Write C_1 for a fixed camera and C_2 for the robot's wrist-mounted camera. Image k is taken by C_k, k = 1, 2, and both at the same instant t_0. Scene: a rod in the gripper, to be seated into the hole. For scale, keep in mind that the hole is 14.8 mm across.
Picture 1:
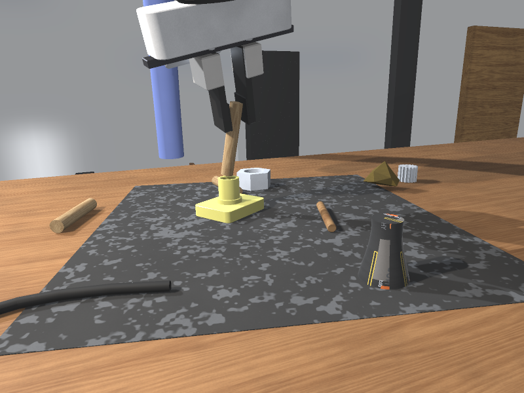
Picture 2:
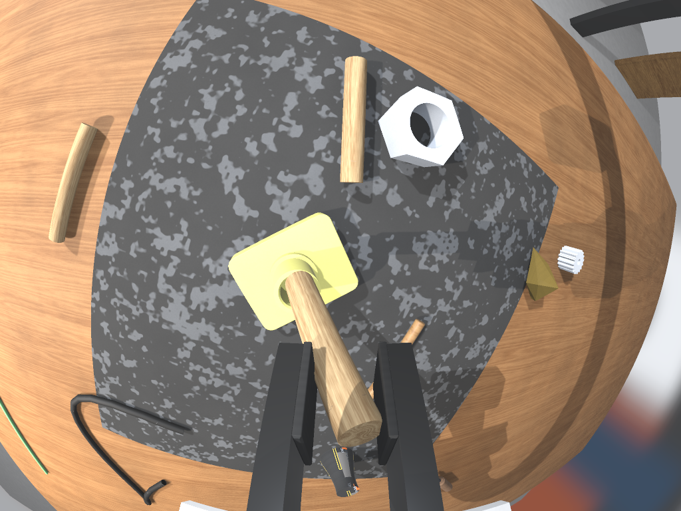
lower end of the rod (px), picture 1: (227, 174)
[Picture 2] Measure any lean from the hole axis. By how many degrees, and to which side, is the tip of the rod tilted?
3° to the left
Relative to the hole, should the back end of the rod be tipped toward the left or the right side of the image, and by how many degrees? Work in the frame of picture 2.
Toward the left side, 3 degrees
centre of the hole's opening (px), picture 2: (297, 292)
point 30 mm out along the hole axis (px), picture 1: (227, 146)
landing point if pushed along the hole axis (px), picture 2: (298, 281)
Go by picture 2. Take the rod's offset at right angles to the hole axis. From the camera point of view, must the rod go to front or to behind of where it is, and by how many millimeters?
To behind, 4.7 mm
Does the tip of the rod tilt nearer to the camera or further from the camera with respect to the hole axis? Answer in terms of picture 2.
nearer
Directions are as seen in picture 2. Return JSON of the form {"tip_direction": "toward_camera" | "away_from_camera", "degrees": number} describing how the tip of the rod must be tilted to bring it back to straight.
{"tip_direction": "away_from_camera", "degrees": 13}
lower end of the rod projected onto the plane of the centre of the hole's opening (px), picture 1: (227, 176)
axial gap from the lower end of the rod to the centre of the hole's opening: 2.6 mm
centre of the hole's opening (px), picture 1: (228, 177)
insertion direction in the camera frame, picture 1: [0.02, 0.96, 0.26]
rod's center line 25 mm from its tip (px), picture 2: (313, 321)
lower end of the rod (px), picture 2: (299, 283)
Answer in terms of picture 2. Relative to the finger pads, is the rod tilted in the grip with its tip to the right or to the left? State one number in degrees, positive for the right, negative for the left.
-19
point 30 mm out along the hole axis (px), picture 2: (305, 325)
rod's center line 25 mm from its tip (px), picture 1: (230, 149)
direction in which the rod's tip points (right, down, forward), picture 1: [-0.16, 0.91, 0.39]
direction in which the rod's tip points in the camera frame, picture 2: [-0.33, -0.43, 0.84]
